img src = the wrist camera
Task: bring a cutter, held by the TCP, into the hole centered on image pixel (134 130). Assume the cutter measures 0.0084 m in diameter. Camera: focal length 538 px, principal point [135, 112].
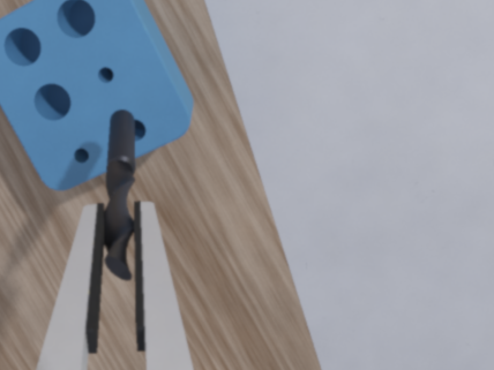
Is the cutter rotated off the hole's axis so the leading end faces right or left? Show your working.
Leading end at [122, 119]
50 mm back along its center line: [120, 202]
If it were straight, that would be at [90, 163]
The difference has a component of 27.9 px right
At about 3.84 px/mm, that's 27.9 / 3.84 = 7.3 mm
Its tail end leans asin(7.3 / 50) = 8° that way, so its leading end points left
Answer: left
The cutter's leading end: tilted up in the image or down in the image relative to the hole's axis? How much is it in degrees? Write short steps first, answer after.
Leading end at [122, 119]
50 mm back along its center line: [120, 202]
If it were straight, that would be at [90, 163]
The difference has a component of 40.1 px down in the image
At about 3.69 px/mm, that's 40.1 / 3.69 = 10.9 mm
Its tail end leans asin(10.9 / 50) = 13° that way, so its leading end points up in the image
Answer: up, 13 deg
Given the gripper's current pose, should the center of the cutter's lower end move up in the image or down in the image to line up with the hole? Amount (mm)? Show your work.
Leading end at [122, 119], hole at [134, 130]
Gap along the axis ≈ 23.9 mm
Pushed straight in, it lands at [132, 105]
Its miss has a component of 24.5 px up in the image
Scale that way ≈ 2.51 px/mm
Offset = 24.5 / 2.51 = 9.8 mm
Answer: down, 9.8 mm
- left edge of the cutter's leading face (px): [112, 119]
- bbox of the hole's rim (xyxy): [123, 119, 145, 141]
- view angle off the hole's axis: 16 deg
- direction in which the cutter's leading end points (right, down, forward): [-0.01, -0.42, 0.91]
